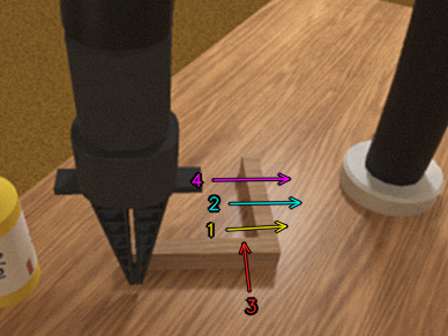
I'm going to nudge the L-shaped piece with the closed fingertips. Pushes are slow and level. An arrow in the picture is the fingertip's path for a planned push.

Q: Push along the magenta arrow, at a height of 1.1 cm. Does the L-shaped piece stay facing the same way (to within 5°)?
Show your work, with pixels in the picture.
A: The push goes from [213, 180] to [288, 179].
In the picture, it goes mostly right.
The center of mass is at [228, 228].
The push's line passes above the center of mass.
Pushing right, above the center of mass, turns it clockwise.
Answer: No
